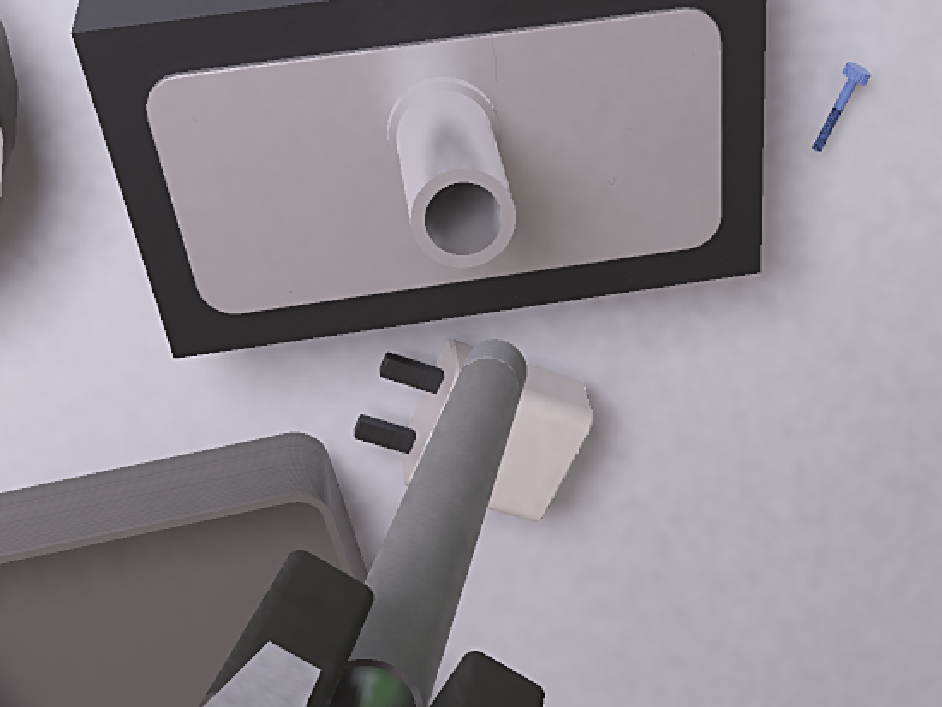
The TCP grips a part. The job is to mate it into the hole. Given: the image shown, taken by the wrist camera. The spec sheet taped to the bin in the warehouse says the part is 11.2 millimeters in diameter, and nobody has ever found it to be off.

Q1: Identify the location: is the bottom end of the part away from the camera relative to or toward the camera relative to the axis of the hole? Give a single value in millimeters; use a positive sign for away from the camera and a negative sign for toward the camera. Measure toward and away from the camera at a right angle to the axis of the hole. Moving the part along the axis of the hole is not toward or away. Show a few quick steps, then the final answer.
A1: Leading end at (496,368), hole at (463,219)
Gap along the axis ≈ 64.9 mm
Pushed straight in, it lands at (459,205)
Its miss has a component of 14.4 px toward the camera
Scale that way ≈ 4.43 px/mm
Offset = 14.4 / 4.43 = 3.3 mm
So: -3.3
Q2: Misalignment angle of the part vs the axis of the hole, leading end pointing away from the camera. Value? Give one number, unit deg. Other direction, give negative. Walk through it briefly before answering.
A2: Leading end at (496,368)
50 mm back along its center line: (462,459)
If it were straight, that would be at (535,540)
The difference has a component of 82.1 px toward the camera
At about 5.27 px/mm, that's 82.1 / 5.27 = 15.6 mm
Its tail end leans asin(15.6 / 50) = 18° that way, so its leading end points away from the camera
So: 18
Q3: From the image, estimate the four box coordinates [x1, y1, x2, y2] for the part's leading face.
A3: [470, 343, 521, 393]
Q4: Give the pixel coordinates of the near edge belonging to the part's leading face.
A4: (492,343)
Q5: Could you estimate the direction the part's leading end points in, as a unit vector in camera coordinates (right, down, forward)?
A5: [0.03, -0.46, 0.89]
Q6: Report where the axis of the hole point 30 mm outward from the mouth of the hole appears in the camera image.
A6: (479,288)
